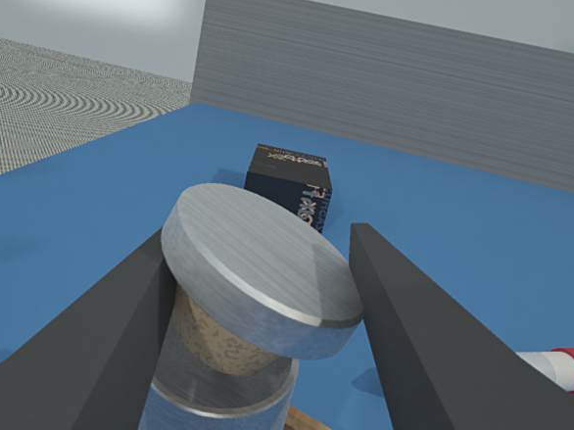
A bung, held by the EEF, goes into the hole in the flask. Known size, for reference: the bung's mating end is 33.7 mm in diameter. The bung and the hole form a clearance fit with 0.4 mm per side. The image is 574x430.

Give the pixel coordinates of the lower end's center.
(222, 327)

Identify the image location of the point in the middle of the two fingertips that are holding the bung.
(267, 243)

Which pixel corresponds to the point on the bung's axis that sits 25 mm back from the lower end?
(276, 242)

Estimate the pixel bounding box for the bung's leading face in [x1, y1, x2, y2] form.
[172, 288, 270, 376]

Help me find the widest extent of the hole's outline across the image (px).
148 px

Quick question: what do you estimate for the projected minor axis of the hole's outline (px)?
110 px

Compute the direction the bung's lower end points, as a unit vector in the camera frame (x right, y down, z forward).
[-0.50, 0.85, 0.19]

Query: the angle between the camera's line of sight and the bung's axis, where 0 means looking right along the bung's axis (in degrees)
55°

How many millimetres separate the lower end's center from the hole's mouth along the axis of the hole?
4.2 mm

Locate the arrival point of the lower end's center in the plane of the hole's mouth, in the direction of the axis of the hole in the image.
(219, 342)

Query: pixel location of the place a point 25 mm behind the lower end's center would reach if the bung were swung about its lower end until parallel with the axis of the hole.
(242, 232)

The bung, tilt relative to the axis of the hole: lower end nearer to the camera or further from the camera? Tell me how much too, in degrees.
Nearer, 2°

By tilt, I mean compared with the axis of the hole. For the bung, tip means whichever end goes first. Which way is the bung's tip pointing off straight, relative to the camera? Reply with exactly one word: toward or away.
toward

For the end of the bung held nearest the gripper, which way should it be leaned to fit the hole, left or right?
left

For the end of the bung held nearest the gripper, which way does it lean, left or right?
right
